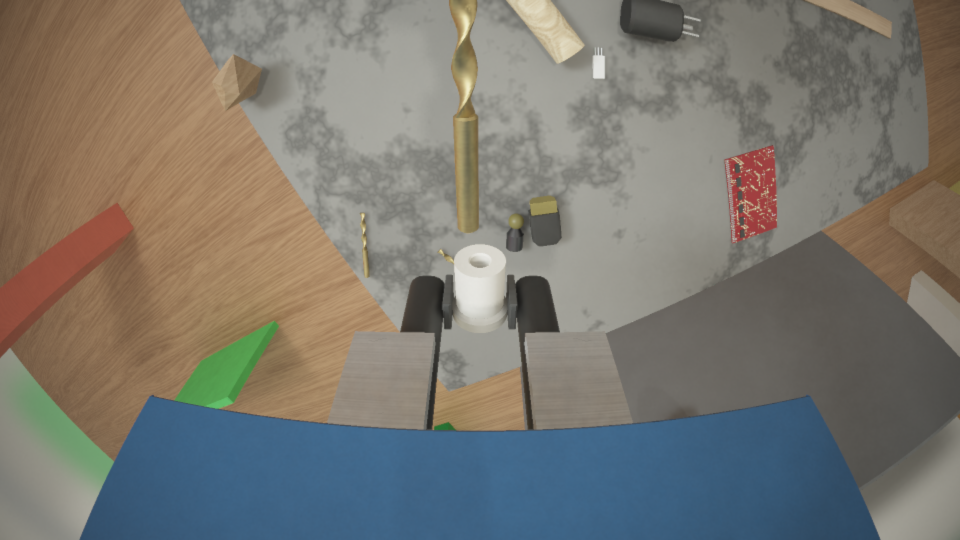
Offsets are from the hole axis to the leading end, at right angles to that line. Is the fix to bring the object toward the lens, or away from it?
Away from the lens, 10.8 mm.

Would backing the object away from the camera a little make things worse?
No

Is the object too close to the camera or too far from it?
Too close

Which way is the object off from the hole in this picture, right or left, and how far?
Left, 3.0 mm

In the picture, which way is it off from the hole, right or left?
left

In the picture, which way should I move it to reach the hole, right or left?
right
